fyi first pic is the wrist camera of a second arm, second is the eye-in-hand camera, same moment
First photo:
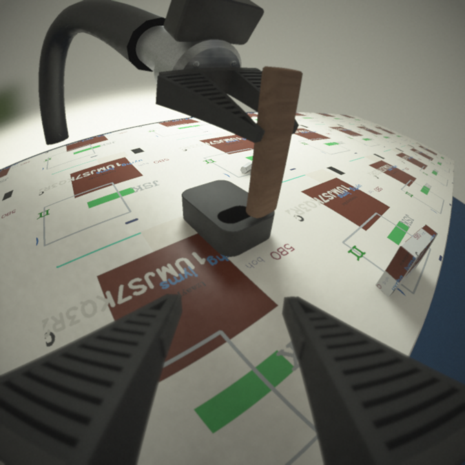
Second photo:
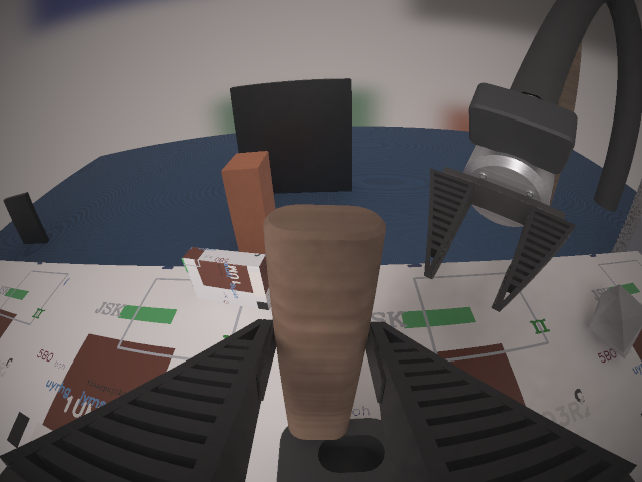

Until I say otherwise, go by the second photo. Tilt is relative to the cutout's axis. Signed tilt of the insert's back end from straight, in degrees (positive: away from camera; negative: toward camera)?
+4°
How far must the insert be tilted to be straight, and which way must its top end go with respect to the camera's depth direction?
4 degrees, top end toward the camera
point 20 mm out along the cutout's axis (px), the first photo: (237, 191)
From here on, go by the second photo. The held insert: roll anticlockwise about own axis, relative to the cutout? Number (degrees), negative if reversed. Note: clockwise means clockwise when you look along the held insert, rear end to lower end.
0
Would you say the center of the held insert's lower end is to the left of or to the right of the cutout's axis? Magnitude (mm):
left, 14.8 mm
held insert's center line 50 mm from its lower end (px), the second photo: (320, 364)
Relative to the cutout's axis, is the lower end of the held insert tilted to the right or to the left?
left
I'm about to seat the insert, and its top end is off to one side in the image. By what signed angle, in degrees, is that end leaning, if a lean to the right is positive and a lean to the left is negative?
4°
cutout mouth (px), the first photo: (235, 214)
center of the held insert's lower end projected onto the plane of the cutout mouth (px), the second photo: (318, 429)
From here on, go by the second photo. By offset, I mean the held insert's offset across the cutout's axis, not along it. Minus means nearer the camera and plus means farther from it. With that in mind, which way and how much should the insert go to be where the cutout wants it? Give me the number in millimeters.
-12.6 mm
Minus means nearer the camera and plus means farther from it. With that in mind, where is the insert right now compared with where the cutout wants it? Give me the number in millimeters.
+12.6 mm
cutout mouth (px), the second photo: (351, 453)
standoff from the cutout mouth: 5.7 mm
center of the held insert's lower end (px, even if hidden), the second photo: (318, 425)
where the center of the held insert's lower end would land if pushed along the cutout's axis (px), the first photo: (260, 215)
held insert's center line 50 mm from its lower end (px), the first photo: (271, 149)
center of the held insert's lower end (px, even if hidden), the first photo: (261, 209)
